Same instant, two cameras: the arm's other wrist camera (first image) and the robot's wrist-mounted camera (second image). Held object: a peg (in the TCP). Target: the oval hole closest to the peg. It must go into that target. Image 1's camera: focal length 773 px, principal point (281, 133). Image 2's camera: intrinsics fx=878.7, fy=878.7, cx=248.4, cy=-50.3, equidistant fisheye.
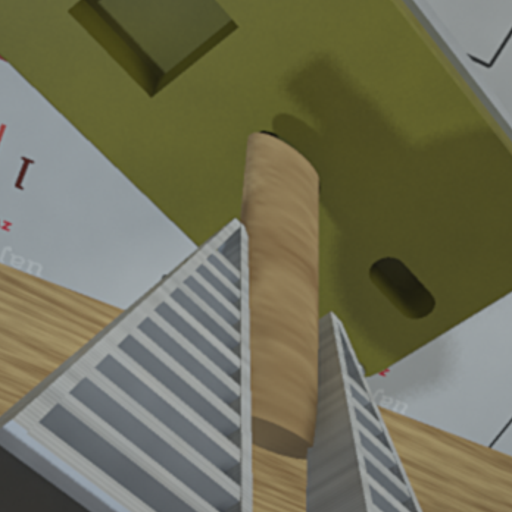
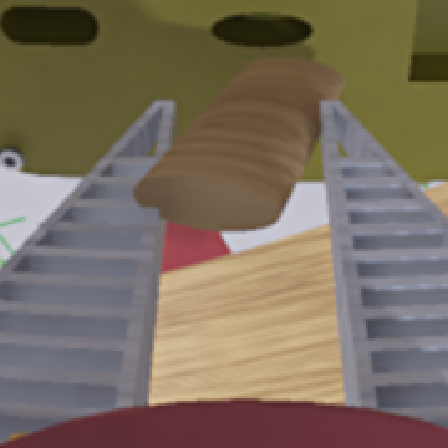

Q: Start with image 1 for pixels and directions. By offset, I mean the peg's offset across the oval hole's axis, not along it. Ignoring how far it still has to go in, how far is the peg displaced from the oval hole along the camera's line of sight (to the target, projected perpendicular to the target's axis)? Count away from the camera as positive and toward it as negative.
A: -6.3 mm

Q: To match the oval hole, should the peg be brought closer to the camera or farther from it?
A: Farther

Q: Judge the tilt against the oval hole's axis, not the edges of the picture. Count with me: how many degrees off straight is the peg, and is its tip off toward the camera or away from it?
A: 21 degrees, toward the camera.

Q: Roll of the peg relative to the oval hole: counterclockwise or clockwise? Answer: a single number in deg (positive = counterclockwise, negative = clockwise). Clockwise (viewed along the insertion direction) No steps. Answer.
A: 1

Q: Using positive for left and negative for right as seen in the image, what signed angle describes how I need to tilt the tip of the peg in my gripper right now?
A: 2°

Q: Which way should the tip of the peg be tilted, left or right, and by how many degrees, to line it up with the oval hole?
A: Left, 2 degrees

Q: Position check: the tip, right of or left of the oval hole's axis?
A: Left
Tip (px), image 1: (284, 161)
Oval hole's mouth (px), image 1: (288, 164)
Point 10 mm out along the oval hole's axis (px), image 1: (288, 188)
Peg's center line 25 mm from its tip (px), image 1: (279, 270)
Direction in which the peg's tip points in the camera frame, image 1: [0.04, -0.71, 0.70]
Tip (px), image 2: (292, 76)
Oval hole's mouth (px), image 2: (261, 30)
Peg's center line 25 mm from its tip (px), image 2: (259, 125)
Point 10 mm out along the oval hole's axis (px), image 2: (262, 58)
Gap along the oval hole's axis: 10.7 mm
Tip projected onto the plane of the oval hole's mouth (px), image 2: (290, 46)
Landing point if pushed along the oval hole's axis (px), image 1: (284, 137)
